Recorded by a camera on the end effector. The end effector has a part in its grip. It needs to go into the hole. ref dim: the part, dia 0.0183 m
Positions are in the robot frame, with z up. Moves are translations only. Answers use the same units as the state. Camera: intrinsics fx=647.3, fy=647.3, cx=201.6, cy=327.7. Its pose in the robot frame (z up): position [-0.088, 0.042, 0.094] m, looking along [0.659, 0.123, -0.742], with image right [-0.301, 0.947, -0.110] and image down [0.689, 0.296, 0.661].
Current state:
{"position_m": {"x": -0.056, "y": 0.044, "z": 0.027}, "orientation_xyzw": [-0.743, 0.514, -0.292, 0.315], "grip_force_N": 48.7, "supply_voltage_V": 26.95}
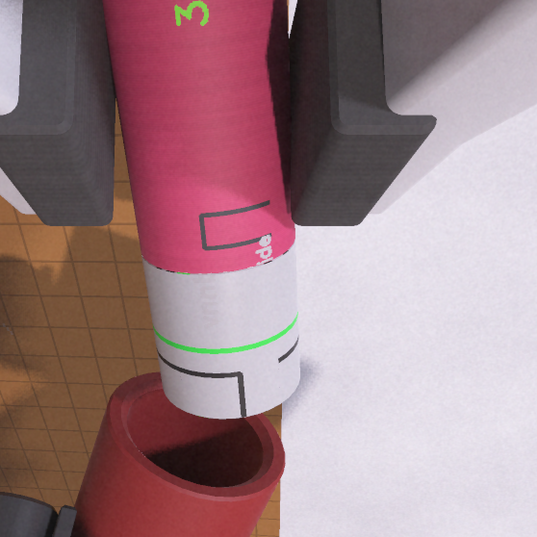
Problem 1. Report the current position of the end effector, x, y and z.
{"x": -0.056, "y": 0.044, "z": 0.027}
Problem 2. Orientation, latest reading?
[-0.743, 0.514, -0.292, 0.315]
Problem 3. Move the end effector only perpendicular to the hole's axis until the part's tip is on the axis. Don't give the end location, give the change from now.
{"x": 0.001, "y": -0.001, "z": -0.002}
